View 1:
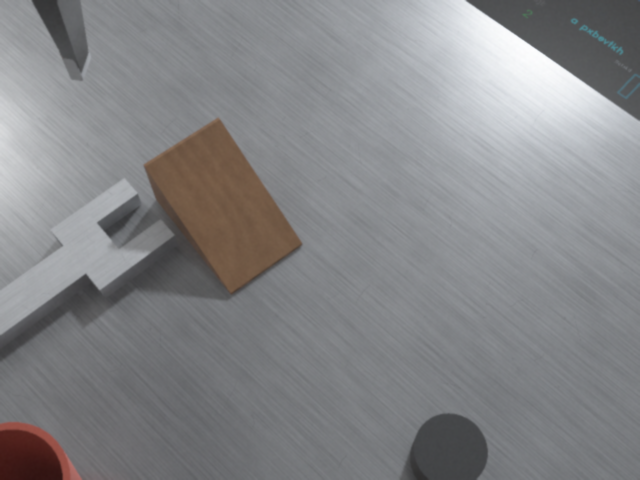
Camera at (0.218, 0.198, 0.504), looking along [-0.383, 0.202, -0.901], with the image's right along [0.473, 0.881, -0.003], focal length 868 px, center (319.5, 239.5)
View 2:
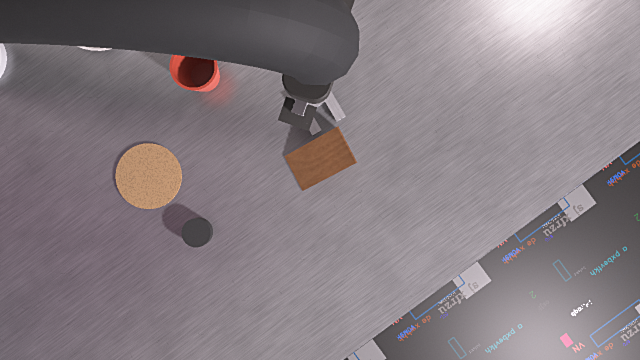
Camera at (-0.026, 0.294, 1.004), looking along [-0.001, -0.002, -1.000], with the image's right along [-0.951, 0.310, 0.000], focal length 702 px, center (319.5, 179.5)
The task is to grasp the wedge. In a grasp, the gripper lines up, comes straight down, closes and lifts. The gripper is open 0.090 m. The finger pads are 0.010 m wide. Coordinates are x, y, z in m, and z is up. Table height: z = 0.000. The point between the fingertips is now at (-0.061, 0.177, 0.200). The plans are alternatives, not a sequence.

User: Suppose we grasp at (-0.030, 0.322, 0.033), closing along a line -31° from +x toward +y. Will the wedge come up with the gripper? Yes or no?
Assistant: No

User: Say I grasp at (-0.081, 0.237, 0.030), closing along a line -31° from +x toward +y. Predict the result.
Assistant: It slips out as the fingers close.
